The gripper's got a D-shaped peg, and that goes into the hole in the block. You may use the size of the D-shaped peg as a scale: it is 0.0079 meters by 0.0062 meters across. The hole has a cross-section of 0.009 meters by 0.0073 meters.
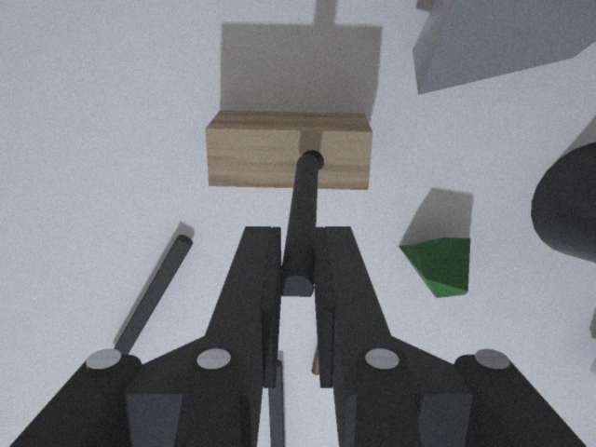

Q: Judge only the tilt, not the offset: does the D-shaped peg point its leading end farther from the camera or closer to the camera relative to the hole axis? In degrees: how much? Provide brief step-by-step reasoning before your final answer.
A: Leading end at [307, 164]
50 mm back along its center line: [301, 229]
If it were straight, that would be at [306, 220]
The difference has a component of 8.7 px farther from the camera
At about 3.33 px/mm, that's 8.7 / 3.33 = 2.6 mm
Its rear end leans asin(2.6 / 50) = 3° that way, so its leading end points closer to the camera
=> 3° closer
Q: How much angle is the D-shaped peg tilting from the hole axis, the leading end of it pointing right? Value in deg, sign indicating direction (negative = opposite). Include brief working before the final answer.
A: Leading end at [307, 164]
50 mm back along its center line: [301, 229]
If it were straight, that would be at [306, 220]
The difference has a component of 4.6 px left
At about 3.66 px/mm, that's 4.6 / 3.66 = 1.3 mm
Its rear end leans asin(1.3 / 50) = 1° that way, so its leading end points right
=> 1
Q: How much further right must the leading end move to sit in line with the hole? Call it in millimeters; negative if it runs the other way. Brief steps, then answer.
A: Leading end at [307, 164], hole at [312, 161]
Gap along the axis ≈ 4.2 mm
Pushed straight in, it lands at [307, 160]
Its miss has a component of 4.3 px left
Scale that way ≈ 2.71 px/mm
Offset = 4.3 / 2.71 = 1.6 mm
=> 1.6
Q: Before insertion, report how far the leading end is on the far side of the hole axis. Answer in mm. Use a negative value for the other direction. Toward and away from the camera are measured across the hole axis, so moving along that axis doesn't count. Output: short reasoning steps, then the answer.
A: Leading end at [307, 164], hole at [312, 161]
Gap along the axis ≈ 4.2 mm
Pushed straight in, it lands at [307, 160]
Its miss has a component of 0.9 px closer to the camera
Scale that way ≈ 2.6 px/mm
Offset = 0.9 / 2.6 = 0.3 mm
=> -0.3
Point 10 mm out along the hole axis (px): [312, 170]
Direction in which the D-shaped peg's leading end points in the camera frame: [0.05, -0.46, 0.89]
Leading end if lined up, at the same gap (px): [312, 165]
